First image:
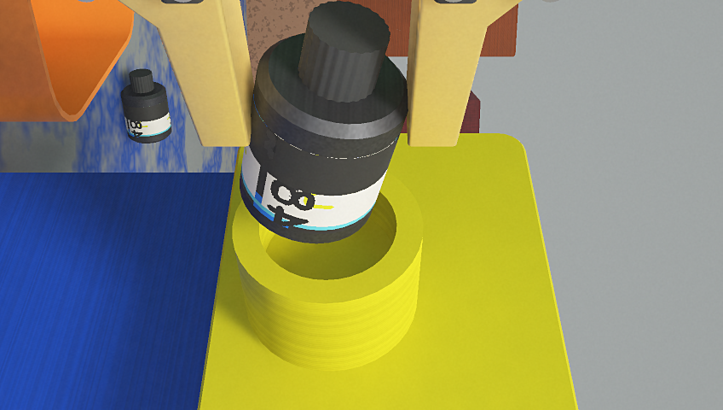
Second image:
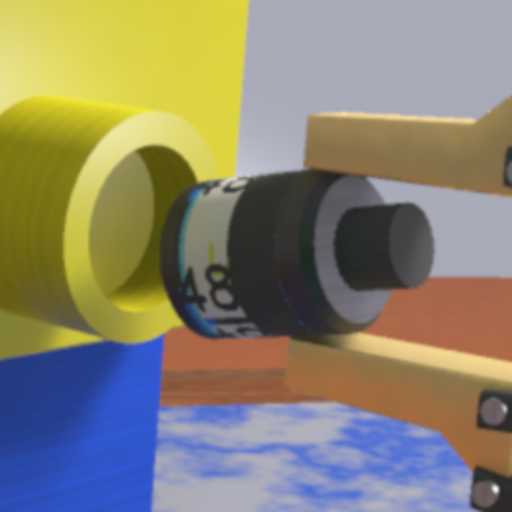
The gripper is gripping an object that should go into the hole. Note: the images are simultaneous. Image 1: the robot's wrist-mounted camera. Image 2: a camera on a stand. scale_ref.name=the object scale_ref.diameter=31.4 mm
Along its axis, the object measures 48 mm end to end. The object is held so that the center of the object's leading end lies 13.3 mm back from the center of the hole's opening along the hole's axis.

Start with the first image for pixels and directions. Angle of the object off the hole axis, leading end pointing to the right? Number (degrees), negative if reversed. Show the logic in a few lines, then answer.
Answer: Leading end at [306, 194]
30 mm back along its center line: [330, 99]
If it were straight, that would be at [298, 95]
The difference has a component of 32.3 px to the right
At about 4.9 px/mm, that's 32.3 / 4.9 = 6.6 mm
Its back end leans asin(6.6 / 30) = 13° that way, so its leading end points to the left
So: -13
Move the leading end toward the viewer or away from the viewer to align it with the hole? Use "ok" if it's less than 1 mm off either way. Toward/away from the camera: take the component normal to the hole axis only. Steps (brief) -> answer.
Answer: The first image: leading end at [306, 194], hole at [327, 224]
The second image: leading end at [204, 260], hole at [148, 228]
Let g be the gap along the axis, d the offset away from the first image's camera, and s the offset to the right in the first image
s ≈ -4.7 mm
In the first image it looks 7.1 mm out along the axis: 0.65 g + 0.76 d + 0.01 s = 7.1
In the second image it looks 12.1 mm out along the axis: 0.76 g - 0.63 d - 0.19 s = 12.1
Solving: g = 13.2 mm, d = -1.9 mm
So: Away
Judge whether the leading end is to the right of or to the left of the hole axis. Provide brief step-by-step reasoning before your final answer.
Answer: Leading end at [306, 194], hole at [327, 224]
Gap along the axis ≈ 13.3 mm
Pushed straight in, it lands at [309, 231]
Its miss has a component of 19.1 px to the left
Scale that way ≈ 4.05 px/mm
Offset = 19.1 / 4.05 = 4.7 mm
So: Left
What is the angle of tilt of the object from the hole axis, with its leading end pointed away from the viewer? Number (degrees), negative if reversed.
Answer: 2
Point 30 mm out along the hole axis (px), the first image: [323, 135]
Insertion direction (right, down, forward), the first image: [0.00, 0.67, 0.74]
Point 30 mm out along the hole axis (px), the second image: [265, 253]
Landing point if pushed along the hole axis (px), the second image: [154, 249]
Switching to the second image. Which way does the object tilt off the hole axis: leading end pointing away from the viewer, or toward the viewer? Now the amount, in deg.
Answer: 2 degrees away
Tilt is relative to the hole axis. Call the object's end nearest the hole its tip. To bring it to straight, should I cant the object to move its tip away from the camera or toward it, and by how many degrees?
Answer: Tip toward the camera, 2°
